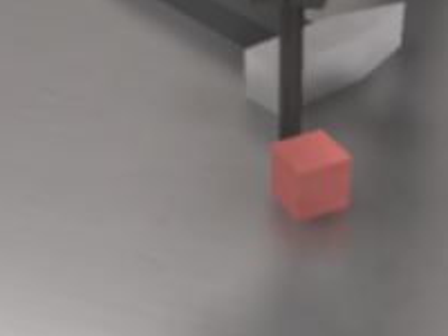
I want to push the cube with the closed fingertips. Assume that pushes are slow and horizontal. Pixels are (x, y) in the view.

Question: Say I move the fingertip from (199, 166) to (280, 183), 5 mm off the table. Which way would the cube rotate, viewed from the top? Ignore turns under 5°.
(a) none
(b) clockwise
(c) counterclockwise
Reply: a
